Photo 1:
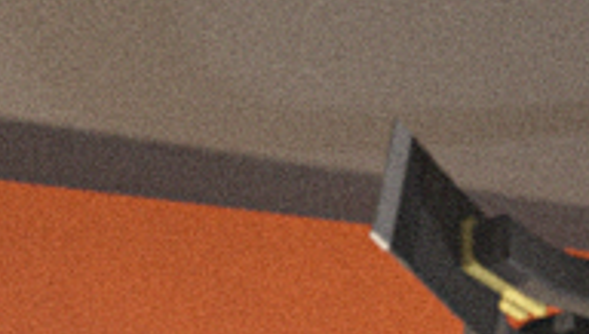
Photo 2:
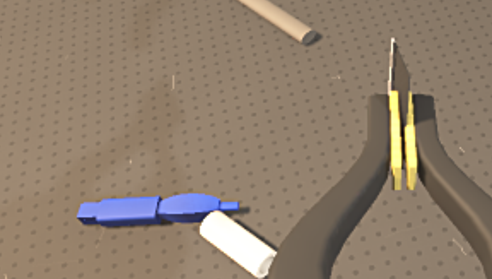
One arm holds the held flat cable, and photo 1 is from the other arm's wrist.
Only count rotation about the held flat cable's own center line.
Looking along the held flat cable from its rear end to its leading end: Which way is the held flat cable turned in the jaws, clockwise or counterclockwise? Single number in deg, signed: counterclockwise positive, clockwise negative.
-3
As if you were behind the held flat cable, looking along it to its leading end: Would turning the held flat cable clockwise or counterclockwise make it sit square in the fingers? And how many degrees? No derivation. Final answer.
counterclockwise, 3 degrees
